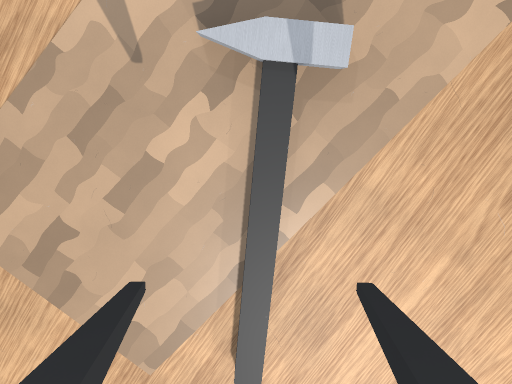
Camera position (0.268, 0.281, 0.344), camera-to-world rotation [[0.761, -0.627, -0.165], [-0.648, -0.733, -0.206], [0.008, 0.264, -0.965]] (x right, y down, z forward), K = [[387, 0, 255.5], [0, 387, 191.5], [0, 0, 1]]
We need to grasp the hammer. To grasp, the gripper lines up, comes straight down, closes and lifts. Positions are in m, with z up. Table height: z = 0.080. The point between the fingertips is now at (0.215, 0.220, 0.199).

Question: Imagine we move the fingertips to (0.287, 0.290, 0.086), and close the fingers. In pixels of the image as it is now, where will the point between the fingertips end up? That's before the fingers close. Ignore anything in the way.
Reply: (266, 54)

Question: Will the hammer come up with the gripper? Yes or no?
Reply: No
